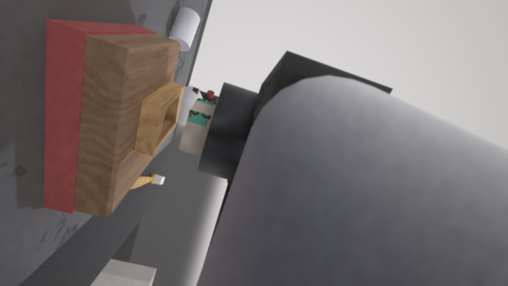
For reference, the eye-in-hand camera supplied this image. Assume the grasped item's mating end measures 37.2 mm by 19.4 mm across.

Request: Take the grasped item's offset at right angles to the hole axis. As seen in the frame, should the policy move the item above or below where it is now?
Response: Below
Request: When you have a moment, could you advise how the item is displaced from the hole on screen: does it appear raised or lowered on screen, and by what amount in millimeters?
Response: Raised, 2.2 mm
